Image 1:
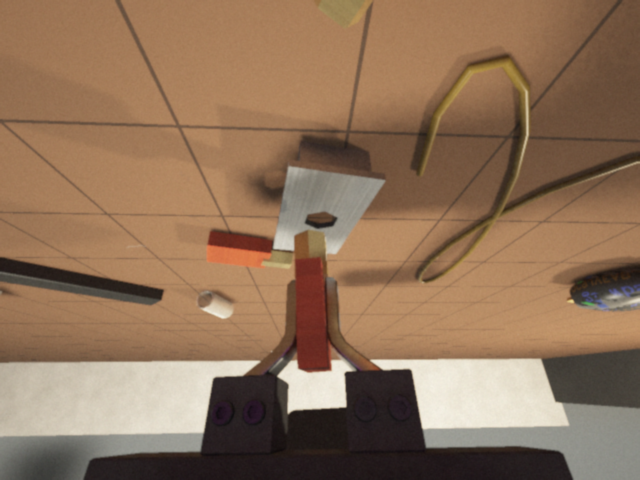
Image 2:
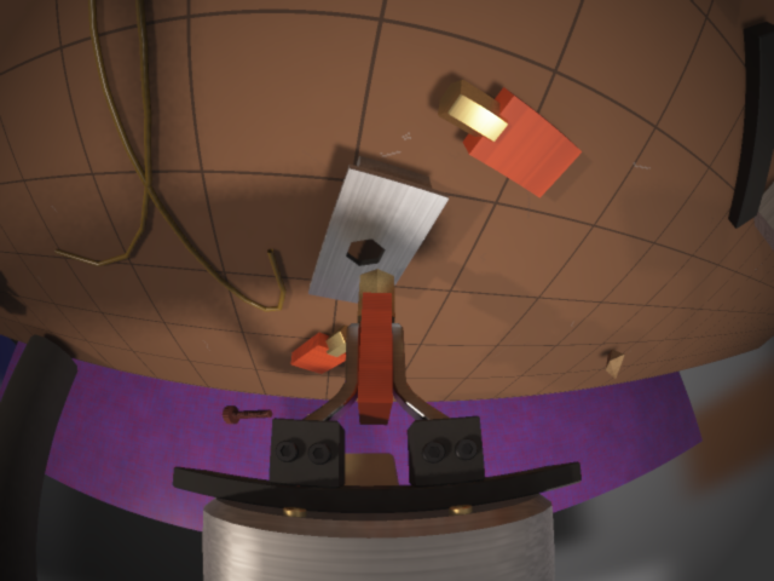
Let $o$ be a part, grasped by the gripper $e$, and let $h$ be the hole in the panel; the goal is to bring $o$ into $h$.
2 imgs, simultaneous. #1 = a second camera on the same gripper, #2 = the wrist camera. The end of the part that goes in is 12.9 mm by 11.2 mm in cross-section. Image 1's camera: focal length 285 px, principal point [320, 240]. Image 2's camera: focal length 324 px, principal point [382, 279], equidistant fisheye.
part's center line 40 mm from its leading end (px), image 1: [315, 352]
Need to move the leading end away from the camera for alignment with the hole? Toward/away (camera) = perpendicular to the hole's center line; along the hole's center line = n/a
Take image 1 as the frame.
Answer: yes
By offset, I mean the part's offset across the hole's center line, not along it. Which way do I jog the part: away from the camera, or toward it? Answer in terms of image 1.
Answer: away
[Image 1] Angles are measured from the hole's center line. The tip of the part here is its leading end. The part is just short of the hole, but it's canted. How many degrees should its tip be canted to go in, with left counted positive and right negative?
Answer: -3°
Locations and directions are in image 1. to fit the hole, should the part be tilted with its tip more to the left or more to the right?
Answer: right
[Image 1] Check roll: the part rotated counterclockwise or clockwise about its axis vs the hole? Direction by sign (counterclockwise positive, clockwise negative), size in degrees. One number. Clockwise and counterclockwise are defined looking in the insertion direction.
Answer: 18
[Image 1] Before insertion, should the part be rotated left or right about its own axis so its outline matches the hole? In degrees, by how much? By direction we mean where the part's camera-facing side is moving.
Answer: right, 18°
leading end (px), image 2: [376, 280]
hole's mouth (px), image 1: [320, 220]
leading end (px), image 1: [310, 237]
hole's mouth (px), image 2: [365, 253]
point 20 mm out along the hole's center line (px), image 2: [366, 300]
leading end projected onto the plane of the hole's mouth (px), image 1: [310, 216]
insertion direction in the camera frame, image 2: [-0.05, -0.77, 0.64]
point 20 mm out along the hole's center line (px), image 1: [321, 267]
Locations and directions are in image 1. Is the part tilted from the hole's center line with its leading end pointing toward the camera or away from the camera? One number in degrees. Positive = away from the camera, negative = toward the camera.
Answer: 1
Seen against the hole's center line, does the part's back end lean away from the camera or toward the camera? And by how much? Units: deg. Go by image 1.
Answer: toward, 1°
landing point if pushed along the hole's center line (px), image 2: [376, 260]
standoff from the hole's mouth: 9.2 mm
